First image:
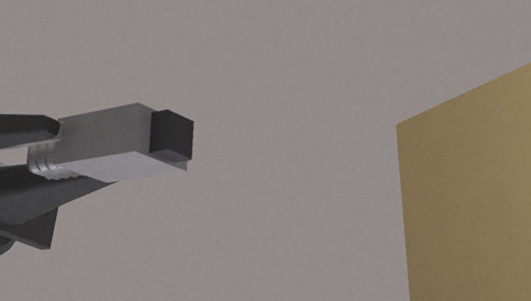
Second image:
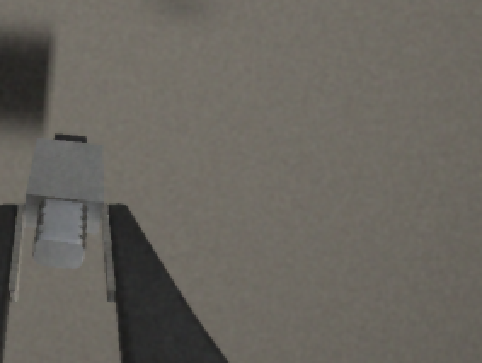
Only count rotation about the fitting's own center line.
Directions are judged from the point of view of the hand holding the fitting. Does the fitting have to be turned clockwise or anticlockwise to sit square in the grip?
Anticlockwise
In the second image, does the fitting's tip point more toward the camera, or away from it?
Away
